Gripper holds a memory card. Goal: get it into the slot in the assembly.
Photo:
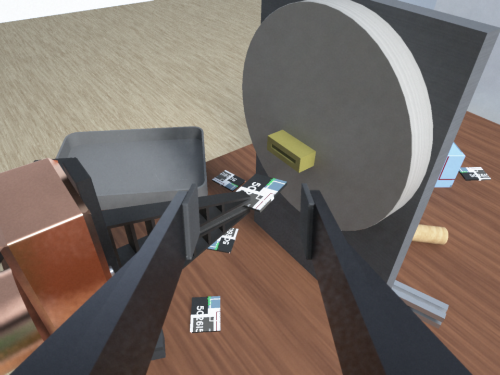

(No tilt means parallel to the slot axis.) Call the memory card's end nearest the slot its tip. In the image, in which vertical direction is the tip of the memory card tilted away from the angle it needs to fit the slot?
Up
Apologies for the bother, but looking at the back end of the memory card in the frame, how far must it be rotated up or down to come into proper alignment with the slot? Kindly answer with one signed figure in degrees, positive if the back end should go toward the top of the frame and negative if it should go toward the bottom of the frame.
+13°
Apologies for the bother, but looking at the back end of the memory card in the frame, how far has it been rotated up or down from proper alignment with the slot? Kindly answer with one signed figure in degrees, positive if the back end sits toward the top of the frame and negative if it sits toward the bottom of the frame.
-13°
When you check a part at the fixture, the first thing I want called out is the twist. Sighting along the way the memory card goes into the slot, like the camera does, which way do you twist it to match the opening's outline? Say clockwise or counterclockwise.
clockwise
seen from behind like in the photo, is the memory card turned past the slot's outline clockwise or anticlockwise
anticlockwise
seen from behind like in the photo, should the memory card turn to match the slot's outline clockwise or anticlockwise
clockwise
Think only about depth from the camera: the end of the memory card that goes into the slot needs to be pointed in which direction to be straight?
Toward the camera
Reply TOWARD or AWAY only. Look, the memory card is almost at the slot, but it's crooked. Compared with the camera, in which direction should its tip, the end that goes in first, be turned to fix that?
TOWARD
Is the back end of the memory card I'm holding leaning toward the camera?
Yes.
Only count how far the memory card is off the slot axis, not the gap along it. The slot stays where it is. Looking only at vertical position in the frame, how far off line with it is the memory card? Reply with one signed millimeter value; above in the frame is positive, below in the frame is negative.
-12 mm
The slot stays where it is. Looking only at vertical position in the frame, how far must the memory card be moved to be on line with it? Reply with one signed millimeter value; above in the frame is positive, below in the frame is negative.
+12 mm
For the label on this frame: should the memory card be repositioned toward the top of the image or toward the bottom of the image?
Top
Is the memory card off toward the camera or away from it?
toward
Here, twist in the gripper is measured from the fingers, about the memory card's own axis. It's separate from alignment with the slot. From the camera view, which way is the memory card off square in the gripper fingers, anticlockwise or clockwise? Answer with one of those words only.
anticlockwise
